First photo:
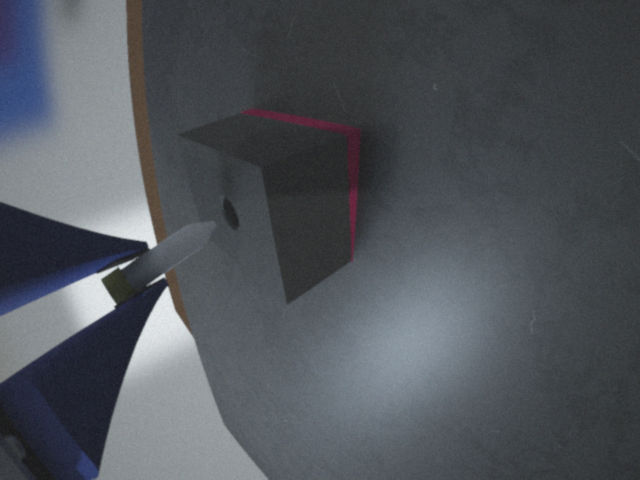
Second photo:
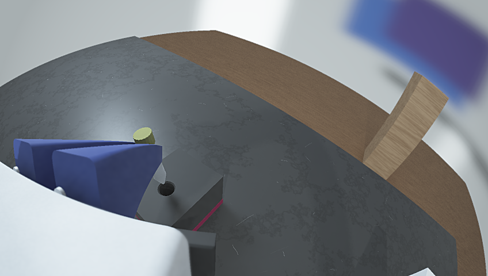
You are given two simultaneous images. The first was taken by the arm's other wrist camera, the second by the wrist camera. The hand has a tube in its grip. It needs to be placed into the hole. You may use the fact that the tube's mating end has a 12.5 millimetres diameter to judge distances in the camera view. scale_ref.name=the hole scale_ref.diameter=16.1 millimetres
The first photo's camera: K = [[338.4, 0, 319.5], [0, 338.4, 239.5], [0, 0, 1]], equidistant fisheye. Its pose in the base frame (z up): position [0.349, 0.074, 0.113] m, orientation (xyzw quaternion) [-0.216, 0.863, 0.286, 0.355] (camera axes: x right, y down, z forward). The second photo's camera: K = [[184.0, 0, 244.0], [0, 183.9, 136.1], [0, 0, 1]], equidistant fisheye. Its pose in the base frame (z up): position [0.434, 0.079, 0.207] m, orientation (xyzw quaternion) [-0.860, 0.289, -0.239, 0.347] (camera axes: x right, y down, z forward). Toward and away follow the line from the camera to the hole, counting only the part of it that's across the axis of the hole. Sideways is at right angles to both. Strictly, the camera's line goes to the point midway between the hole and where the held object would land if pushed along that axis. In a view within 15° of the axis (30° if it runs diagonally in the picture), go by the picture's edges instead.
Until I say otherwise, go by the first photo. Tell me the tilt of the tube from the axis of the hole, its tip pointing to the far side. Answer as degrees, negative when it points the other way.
+1
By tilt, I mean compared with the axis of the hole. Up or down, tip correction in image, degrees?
Down 6°
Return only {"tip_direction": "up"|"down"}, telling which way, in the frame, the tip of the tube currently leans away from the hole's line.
{"tip_direction": "up"}
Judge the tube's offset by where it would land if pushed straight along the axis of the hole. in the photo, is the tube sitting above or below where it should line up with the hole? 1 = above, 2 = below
2
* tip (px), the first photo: (214, 223)
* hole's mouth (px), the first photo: (229, 213)
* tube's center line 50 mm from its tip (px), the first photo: (126, 283)
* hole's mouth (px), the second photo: (166, 188)
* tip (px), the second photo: (163, 182)
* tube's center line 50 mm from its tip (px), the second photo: (145, 142)
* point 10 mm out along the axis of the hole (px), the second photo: (164, 182)
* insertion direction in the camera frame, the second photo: [-0.11, 0.79, 0.61]
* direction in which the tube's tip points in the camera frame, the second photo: [-0.01, 0.79, 0.62]
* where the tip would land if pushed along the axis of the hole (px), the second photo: (165, 188)
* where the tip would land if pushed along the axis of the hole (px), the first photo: (230, 215)
